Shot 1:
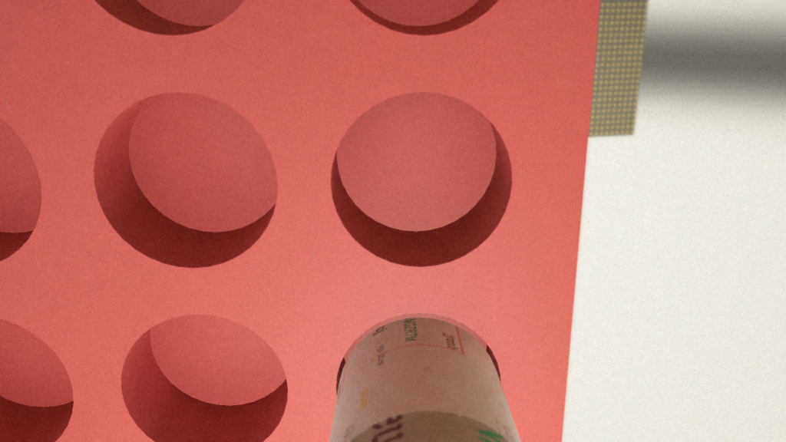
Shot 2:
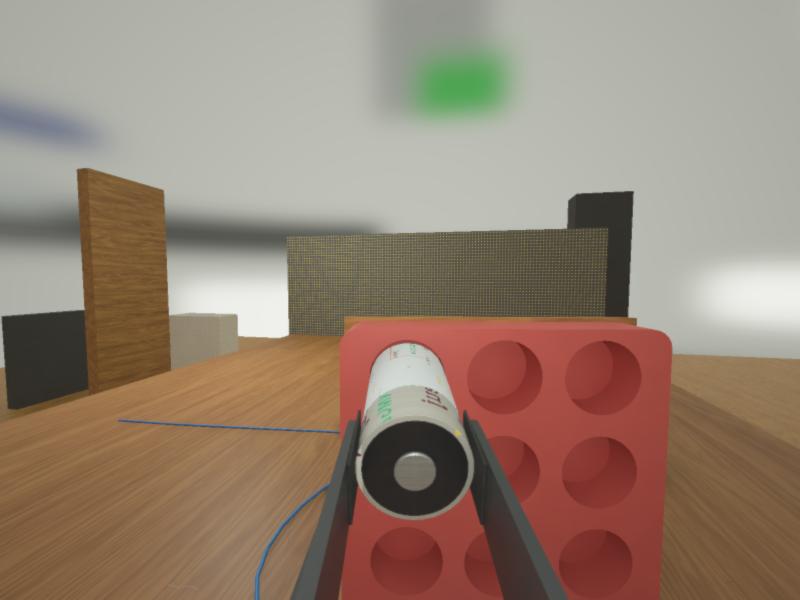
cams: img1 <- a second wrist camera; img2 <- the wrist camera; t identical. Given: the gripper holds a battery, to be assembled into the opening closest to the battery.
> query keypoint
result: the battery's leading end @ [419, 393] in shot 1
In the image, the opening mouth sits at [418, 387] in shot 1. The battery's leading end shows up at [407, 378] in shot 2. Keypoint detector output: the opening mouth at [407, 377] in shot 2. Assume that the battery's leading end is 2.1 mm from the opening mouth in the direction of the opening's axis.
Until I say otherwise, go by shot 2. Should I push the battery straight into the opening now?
No. Swing the battery's rear end 8° toward the viewer, pivoting on its tip. Then guide it straight in.
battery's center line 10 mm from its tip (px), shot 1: [420, 415]
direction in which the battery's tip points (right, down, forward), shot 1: [0.00, -0.20, 0.98]
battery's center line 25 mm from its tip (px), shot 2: [409, 405]
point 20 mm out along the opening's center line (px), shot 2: [408, 391]
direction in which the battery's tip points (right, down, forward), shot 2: [0.00, -0.20, 0.98]
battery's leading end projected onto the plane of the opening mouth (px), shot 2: [407, 376]
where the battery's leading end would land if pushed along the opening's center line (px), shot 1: [418, 388]
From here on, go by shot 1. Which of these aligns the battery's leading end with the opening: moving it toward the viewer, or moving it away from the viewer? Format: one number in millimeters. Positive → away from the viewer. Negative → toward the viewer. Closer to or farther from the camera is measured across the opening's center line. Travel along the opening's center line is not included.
-0.1
